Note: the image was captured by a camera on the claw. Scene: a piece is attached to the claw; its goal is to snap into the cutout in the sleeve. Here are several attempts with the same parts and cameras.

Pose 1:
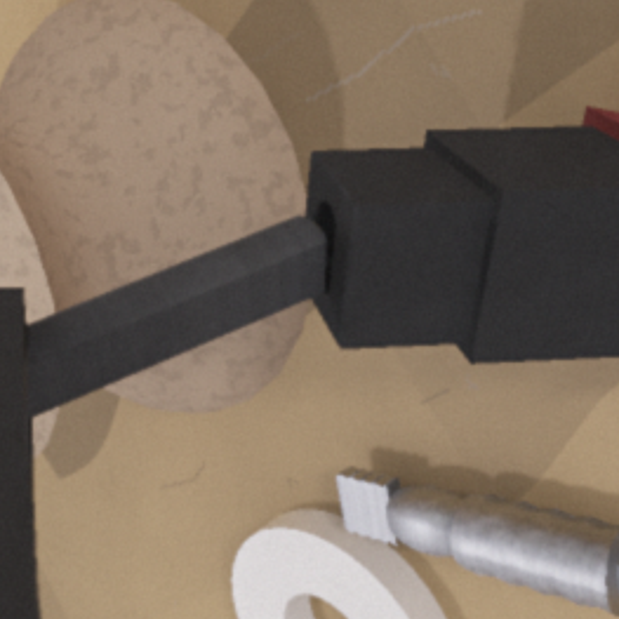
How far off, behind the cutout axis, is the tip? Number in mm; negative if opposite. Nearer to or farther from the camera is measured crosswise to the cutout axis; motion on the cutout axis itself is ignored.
-1.8

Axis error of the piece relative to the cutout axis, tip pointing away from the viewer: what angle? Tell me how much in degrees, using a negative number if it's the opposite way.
+10

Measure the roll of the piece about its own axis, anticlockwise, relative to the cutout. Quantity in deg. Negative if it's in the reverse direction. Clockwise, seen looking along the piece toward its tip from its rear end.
-15
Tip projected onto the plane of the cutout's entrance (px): (327, 251)

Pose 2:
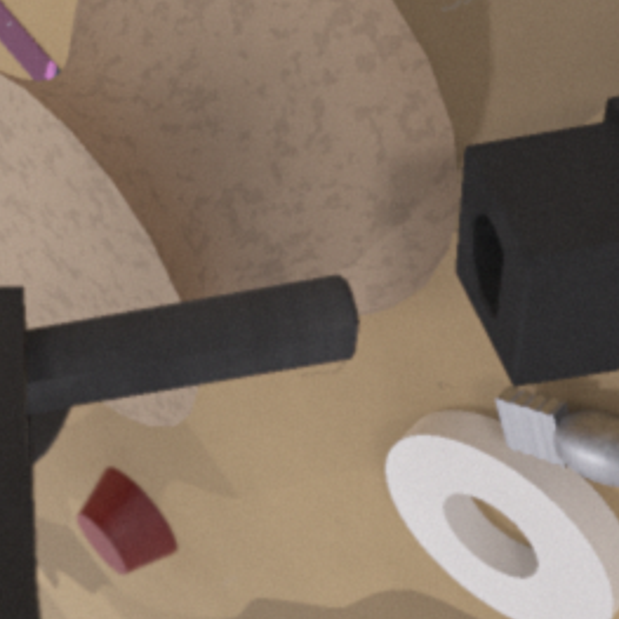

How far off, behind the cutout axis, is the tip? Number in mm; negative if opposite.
+0.4

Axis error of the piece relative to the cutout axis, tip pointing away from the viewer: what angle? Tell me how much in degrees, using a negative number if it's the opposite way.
-1

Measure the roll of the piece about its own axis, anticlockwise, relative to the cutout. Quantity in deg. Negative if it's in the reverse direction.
-18
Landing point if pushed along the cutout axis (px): (492, 296)

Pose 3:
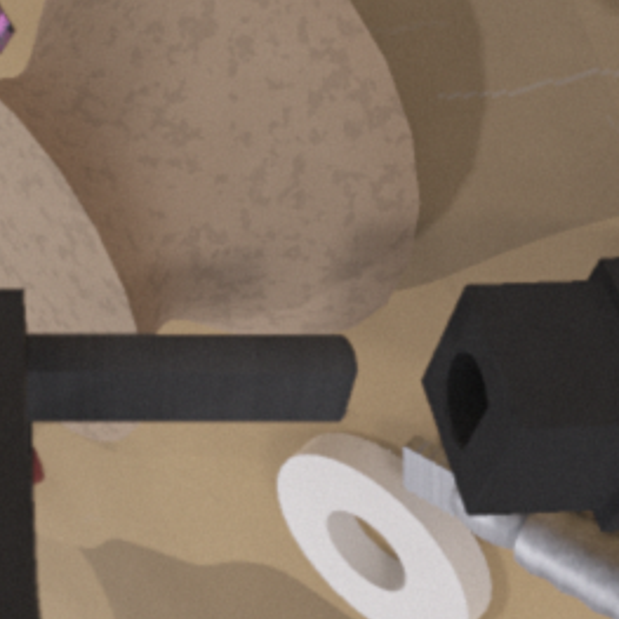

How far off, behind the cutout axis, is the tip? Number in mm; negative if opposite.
+2.3

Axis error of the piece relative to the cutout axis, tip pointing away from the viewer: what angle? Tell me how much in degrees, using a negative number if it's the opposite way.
0

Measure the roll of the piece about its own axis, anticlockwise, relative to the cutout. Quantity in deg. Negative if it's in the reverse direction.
+8
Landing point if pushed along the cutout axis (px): (454, 374)

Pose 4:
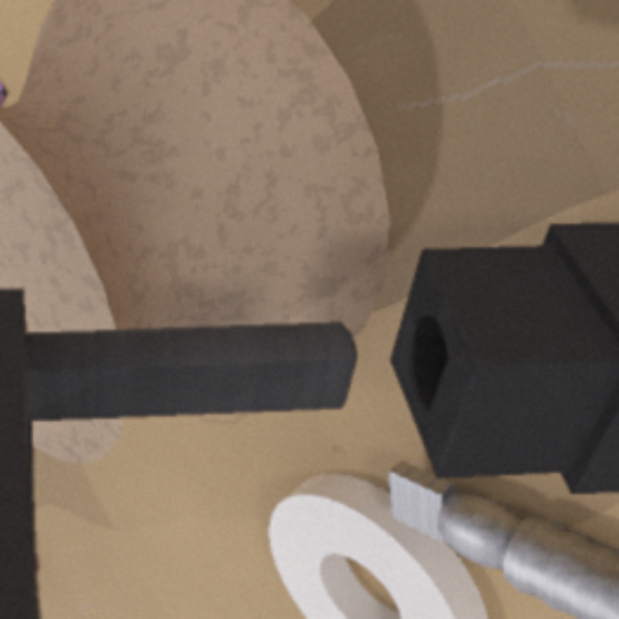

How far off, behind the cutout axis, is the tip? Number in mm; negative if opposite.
0.0

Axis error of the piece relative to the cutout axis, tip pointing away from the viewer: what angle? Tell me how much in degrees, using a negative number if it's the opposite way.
0

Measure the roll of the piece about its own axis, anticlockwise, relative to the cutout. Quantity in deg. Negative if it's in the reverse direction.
0
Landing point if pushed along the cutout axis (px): (427, 362)
